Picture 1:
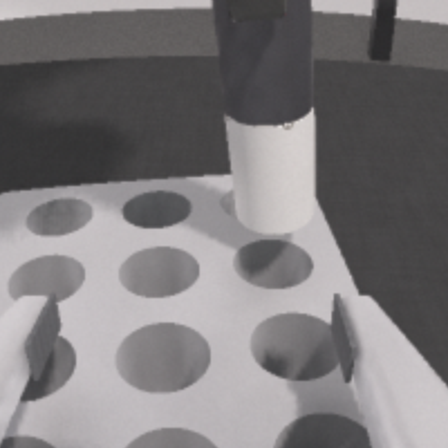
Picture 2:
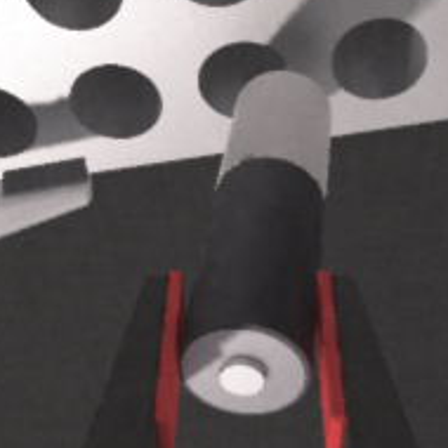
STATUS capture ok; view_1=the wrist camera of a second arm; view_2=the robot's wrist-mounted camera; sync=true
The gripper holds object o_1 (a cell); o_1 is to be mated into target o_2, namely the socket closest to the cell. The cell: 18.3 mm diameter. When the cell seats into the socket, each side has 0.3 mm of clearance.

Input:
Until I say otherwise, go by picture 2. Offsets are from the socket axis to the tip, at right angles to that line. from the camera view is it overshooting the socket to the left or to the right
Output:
to the right

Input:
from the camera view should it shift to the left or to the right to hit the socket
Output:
to the left

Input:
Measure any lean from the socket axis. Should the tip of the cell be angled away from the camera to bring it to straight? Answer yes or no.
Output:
no

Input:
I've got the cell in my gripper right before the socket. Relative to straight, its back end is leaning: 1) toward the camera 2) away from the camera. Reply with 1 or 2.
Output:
1

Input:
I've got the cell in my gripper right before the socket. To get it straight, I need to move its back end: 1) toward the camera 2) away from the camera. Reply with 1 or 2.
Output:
2

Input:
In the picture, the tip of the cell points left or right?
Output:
right
